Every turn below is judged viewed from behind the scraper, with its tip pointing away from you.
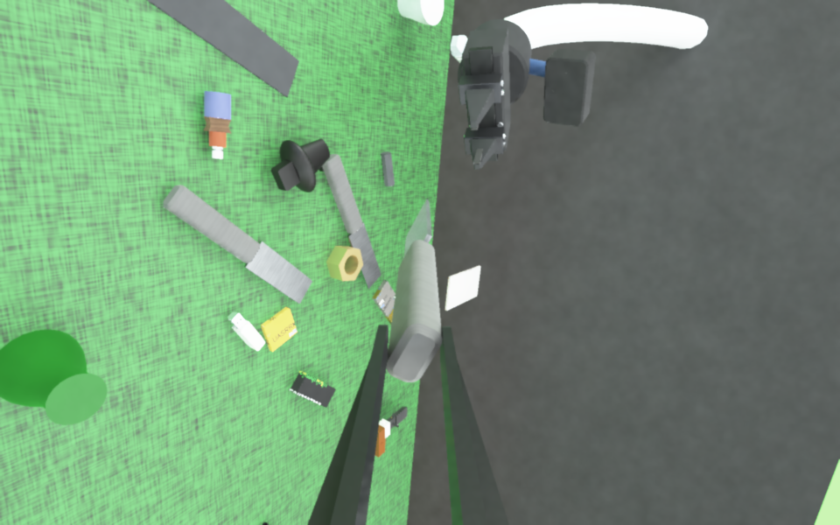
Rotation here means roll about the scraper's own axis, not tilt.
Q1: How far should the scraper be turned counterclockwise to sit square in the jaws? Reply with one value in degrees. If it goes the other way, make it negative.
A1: 26
